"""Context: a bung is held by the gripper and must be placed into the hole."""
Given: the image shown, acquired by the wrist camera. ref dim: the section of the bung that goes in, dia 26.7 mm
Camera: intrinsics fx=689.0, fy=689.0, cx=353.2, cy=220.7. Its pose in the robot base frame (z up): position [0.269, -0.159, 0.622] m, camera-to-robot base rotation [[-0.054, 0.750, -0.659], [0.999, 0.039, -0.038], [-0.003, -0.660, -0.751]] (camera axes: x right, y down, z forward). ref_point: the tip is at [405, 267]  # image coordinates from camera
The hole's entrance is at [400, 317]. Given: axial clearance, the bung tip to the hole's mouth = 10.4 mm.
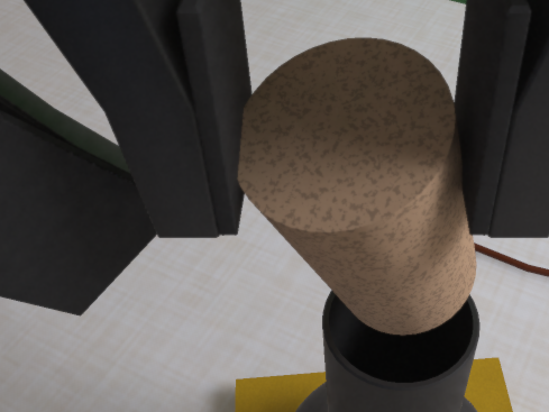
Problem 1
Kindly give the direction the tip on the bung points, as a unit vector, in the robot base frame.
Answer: [-0.25, 0.23, -0.94]
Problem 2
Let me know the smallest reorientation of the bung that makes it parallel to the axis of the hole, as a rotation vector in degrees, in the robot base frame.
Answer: [-13, -15, 0]
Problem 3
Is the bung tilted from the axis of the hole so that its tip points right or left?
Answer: right
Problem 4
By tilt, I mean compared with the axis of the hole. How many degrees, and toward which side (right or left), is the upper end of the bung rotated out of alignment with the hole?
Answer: 12° to the left
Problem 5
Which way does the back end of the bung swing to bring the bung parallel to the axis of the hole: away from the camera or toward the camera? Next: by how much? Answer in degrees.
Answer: 16° away
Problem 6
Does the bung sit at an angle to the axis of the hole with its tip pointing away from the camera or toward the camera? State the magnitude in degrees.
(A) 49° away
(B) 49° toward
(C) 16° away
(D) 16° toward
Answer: C
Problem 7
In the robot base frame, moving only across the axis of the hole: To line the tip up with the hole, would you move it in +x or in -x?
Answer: +x
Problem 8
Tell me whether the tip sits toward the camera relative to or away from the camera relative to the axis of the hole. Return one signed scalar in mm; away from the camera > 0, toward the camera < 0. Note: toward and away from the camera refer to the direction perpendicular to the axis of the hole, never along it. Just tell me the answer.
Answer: 4
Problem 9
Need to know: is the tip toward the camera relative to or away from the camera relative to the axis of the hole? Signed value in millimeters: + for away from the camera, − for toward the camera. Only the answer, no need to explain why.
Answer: 4
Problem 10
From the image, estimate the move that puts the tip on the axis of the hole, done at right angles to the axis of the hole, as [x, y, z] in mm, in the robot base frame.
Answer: [4.0, -0.3, 0.0]
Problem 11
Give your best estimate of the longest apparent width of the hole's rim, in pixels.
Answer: 144
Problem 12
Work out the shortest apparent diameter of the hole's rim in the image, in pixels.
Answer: 121
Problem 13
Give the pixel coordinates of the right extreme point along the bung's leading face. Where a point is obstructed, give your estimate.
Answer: [476, 268]
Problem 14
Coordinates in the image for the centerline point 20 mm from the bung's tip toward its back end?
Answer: [382, 217]
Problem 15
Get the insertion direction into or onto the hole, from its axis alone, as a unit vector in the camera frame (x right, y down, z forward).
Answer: [0.00, 0.66, 0.75]
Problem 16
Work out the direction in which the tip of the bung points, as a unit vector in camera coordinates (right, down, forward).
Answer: [0.25, 0.44, 0.86]
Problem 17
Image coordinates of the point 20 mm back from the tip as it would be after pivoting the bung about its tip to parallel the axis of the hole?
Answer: [412, 189]
